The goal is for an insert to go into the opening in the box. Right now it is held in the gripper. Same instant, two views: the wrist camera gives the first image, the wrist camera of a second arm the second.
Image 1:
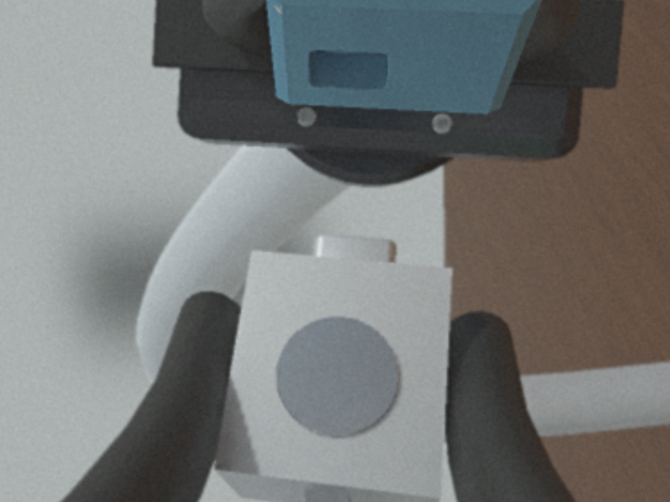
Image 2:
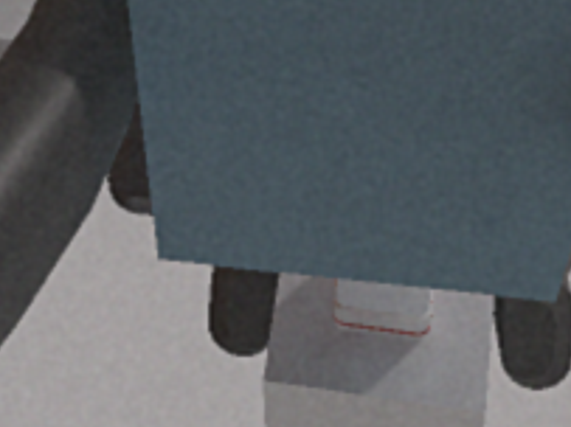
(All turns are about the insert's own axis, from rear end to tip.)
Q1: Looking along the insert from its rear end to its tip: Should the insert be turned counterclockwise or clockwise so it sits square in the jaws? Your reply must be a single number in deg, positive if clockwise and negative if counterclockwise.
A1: 3
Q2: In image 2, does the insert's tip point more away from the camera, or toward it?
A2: Toward
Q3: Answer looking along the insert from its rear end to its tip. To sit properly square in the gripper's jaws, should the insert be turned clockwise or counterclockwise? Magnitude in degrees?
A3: Clockwise, 3°
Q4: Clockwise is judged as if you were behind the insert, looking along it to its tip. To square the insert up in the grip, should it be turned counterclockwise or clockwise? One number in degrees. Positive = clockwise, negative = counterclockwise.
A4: 3
